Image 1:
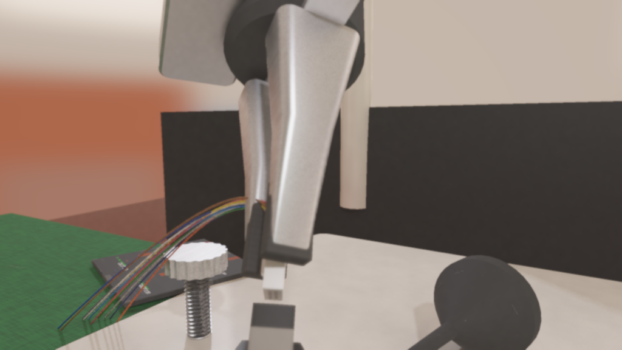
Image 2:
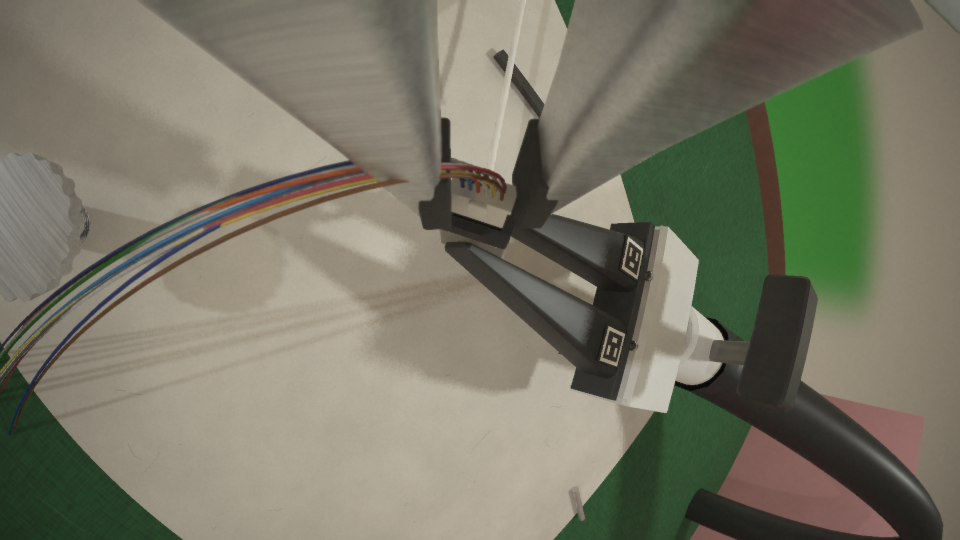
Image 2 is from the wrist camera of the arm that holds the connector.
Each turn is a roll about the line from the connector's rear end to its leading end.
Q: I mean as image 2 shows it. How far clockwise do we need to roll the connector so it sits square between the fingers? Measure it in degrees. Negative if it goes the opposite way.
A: -20
